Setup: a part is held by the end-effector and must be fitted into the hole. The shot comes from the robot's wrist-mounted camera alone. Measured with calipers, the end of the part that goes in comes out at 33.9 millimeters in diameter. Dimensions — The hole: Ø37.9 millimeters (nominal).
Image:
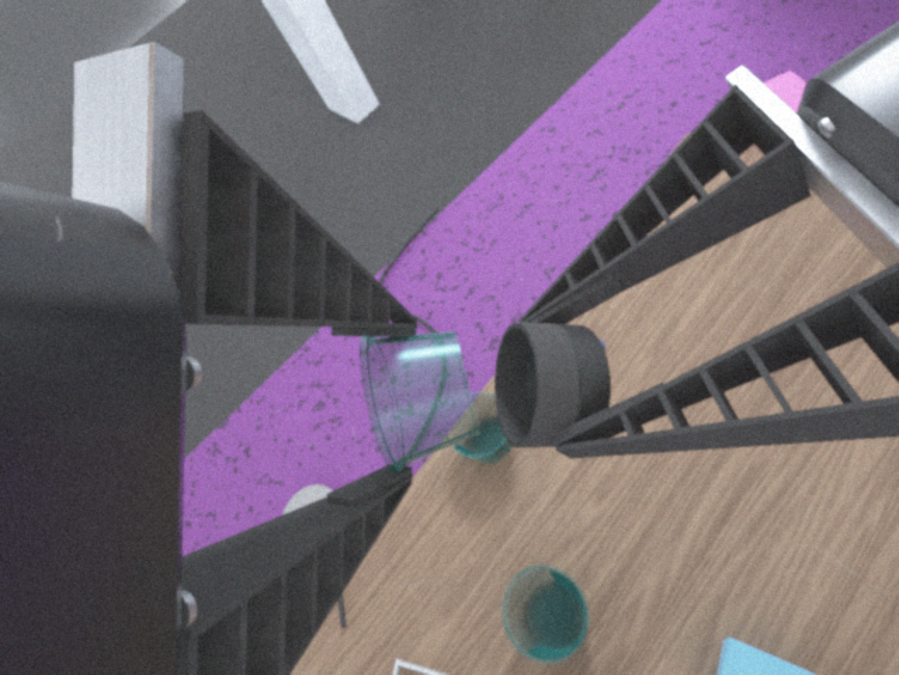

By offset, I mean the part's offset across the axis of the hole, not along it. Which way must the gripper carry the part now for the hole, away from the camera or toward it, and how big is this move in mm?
Toward the camera, 2.2 mm.

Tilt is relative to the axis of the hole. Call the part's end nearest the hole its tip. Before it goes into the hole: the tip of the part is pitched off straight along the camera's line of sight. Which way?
Toward the lens

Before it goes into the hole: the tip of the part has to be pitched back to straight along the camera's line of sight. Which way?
Away from the lens

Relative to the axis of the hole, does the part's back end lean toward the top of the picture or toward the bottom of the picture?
Down
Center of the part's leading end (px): [468, 382]
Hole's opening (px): [514, 384]
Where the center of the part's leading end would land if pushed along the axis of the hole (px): [511, 382]
